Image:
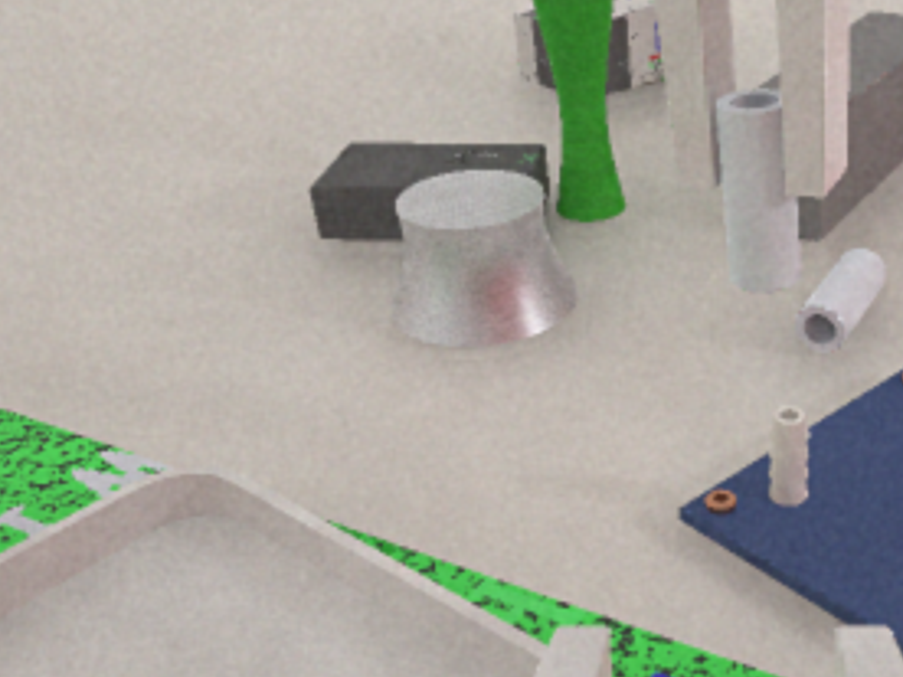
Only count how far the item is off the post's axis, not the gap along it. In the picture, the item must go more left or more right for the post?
More right

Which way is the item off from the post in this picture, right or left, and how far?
Left, 4.5 mm

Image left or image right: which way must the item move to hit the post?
Image right

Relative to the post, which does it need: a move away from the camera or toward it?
toward

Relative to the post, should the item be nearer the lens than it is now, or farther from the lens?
Nearer

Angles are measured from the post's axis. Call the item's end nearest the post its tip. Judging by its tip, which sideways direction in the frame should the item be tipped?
Left

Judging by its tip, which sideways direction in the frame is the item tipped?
Right

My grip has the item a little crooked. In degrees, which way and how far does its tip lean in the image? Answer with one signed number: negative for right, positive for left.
-4°
